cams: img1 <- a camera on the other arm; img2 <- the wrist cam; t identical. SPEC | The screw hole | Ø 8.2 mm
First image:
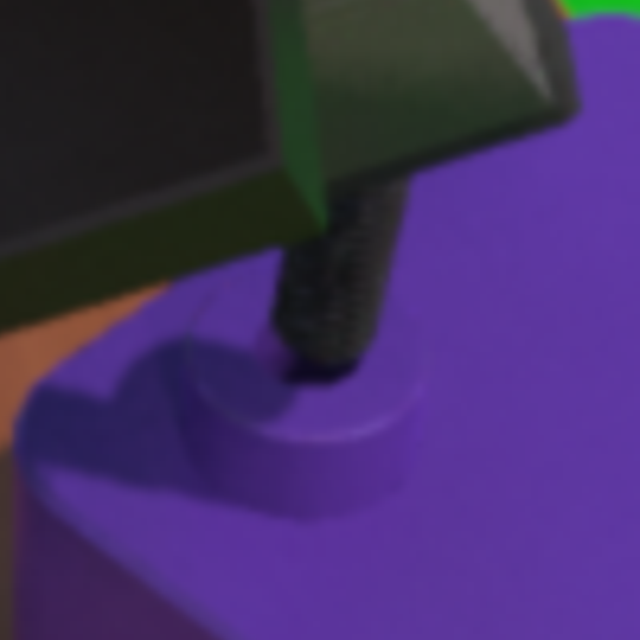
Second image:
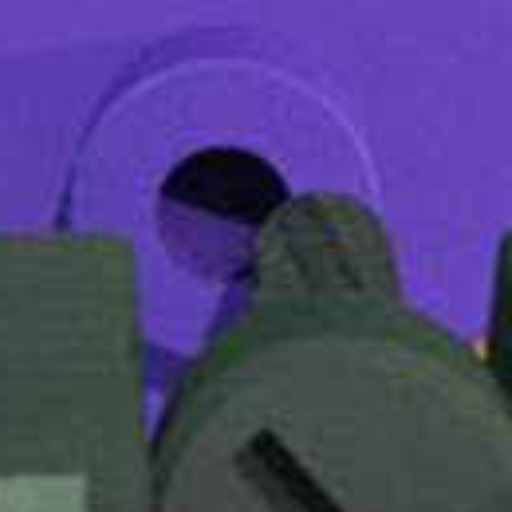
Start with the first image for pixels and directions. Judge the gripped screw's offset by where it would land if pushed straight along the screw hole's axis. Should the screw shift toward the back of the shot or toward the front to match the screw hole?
Toward the back

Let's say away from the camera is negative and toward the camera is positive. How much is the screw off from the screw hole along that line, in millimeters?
+5.6 mm

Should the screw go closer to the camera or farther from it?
Farther

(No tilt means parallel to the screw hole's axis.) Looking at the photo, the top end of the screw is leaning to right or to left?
right

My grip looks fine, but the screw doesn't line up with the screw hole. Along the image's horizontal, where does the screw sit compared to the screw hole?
To the right of it.

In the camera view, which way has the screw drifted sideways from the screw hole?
To the right
